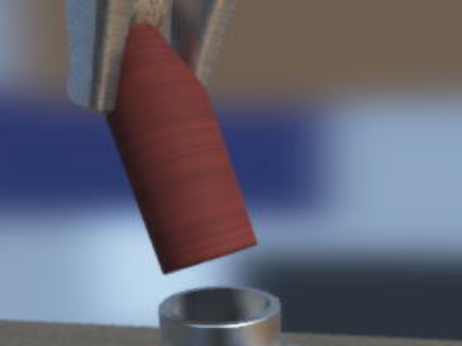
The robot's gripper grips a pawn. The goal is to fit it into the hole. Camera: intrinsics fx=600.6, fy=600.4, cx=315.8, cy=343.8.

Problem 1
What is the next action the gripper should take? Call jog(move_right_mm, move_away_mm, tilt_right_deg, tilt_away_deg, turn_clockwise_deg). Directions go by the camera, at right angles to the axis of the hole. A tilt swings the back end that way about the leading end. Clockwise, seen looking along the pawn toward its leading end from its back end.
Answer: jog(1.6, -3.6, 17, -16, 0)
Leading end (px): [211, 260]
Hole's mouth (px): [220, 303]
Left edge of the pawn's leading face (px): [165, 274]
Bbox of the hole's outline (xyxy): [169, 288, 269, 321]
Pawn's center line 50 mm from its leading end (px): [132, 35]
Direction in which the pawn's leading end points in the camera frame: [0.30, 0.94, 0.18]
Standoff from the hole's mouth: 9.4 mm
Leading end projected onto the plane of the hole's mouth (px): [213, 299]
